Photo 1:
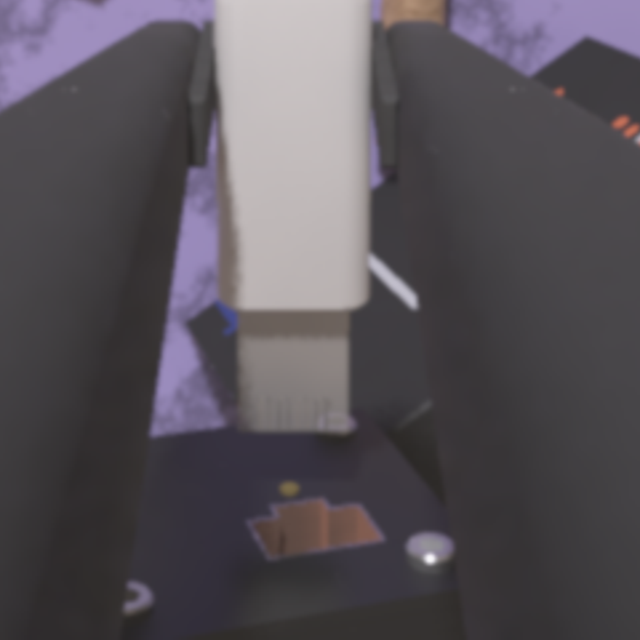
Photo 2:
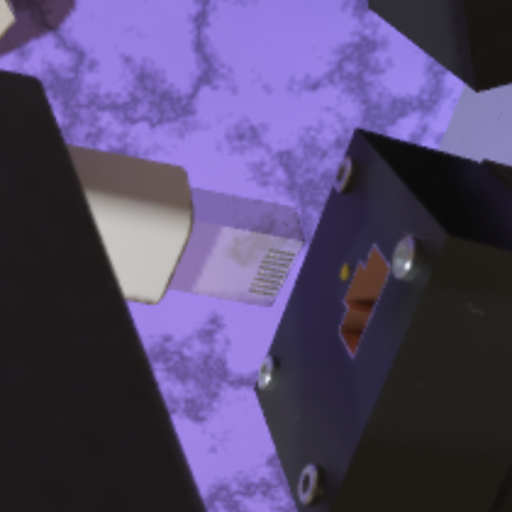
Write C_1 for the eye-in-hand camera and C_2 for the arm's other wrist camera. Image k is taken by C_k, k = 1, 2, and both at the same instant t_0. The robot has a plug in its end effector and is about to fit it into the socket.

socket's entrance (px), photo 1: x=315, y=530
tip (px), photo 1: x=293, y=416
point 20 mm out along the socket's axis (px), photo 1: x=319, y=343
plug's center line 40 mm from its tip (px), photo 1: x=293, y=60
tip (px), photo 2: x=284, y=258
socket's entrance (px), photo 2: x=364, y=300
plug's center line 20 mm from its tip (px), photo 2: x=133, y=229
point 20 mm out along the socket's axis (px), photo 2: x=209, y=260
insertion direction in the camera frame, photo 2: [0.96, 0.25, 0.12]
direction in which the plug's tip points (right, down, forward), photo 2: [0.97, 0.19, 0.17]
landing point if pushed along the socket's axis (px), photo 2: x=348, y=274
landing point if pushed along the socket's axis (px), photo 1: x=291, y=494
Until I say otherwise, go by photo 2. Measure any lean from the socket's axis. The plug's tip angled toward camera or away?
away
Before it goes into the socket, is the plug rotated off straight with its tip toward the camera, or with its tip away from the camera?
It's rotated with its tip away from the camera.
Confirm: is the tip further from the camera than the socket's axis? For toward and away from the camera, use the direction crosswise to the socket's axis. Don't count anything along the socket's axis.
yes
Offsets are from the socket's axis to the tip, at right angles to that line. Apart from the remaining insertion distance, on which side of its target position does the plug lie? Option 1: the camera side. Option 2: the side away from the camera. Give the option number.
2
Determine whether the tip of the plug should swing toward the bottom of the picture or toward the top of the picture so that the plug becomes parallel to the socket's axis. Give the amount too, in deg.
down, 4 degrees
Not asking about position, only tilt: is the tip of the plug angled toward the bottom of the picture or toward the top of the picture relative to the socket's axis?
up
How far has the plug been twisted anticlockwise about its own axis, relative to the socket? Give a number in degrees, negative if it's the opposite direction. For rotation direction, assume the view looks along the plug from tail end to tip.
-18
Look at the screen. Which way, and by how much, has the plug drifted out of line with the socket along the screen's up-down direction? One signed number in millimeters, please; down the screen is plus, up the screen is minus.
-3 mm
